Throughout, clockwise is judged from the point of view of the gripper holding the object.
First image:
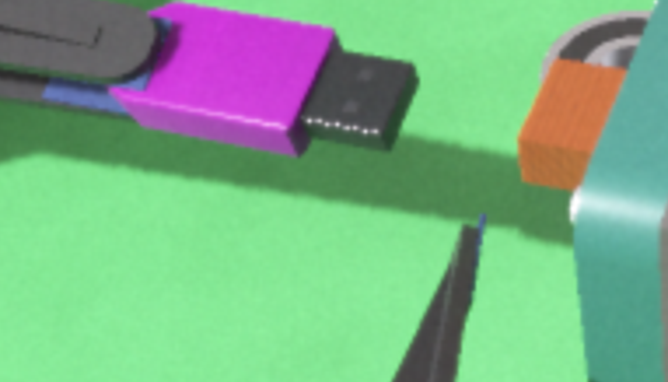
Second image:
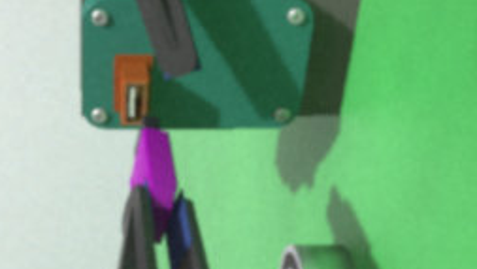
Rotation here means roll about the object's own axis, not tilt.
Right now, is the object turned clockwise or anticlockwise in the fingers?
Anticlockwise
